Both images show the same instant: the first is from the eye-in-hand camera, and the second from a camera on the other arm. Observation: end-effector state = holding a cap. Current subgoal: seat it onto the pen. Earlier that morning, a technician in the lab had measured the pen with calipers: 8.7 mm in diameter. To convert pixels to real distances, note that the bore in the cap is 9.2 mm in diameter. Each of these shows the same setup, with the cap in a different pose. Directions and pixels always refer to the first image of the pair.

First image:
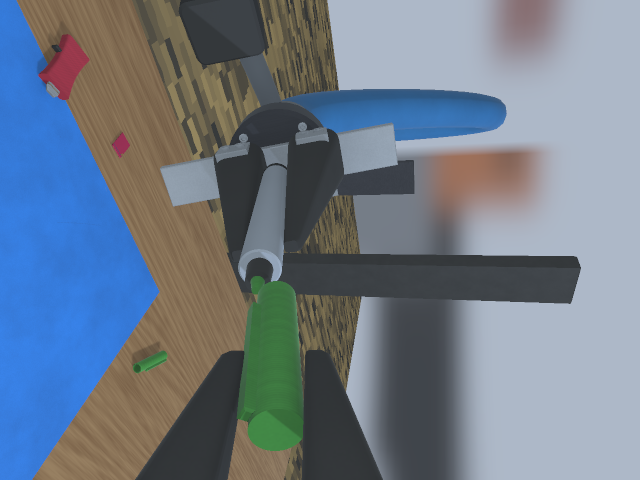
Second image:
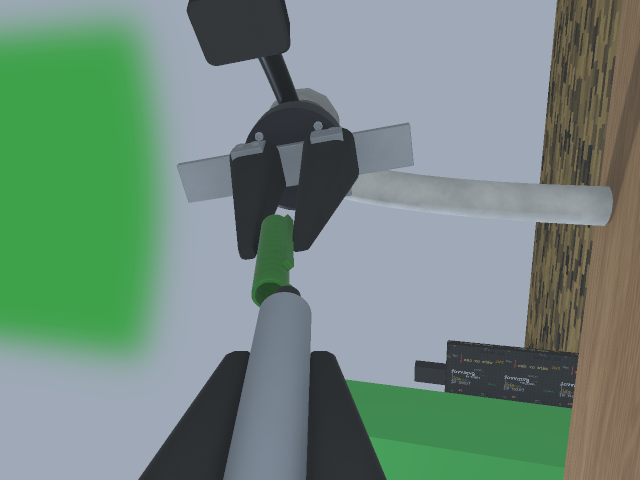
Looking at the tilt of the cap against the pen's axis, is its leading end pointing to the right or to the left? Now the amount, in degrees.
left, 3 deg
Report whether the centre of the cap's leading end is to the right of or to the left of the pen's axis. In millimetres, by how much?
right, 6.3 mm
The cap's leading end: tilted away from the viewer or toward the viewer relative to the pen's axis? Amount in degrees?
away, 1 deg

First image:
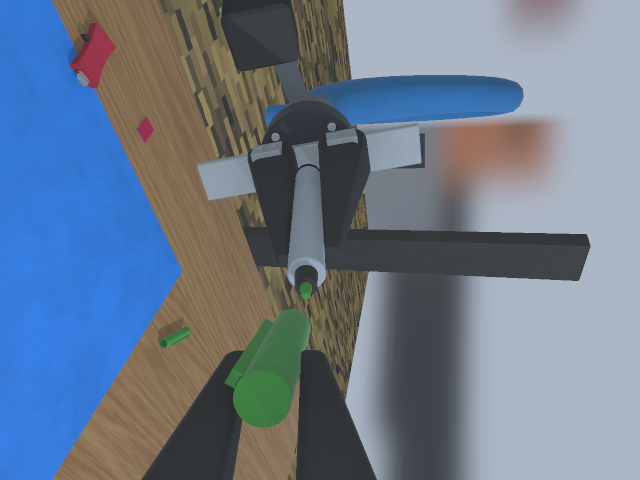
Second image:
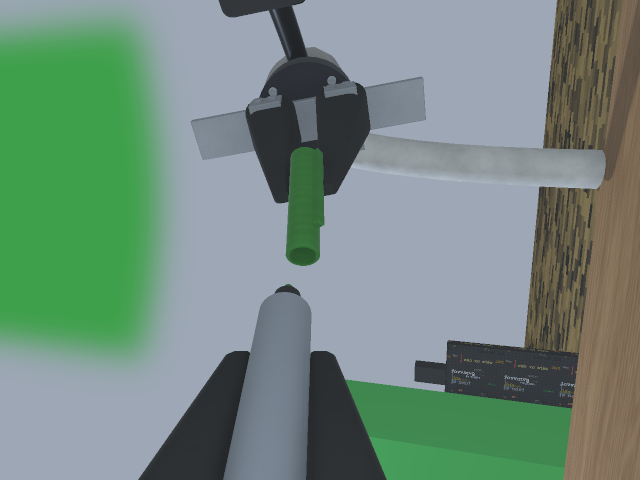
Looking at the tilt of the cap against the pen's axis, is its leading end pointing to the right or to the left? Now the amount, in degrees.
right, 5 deg
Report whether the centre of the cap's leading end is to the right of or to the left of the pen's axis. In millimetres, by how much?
left, 4.0 mm
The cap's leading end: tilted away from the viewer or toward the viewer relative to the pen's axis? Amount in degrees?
away, 24 deg
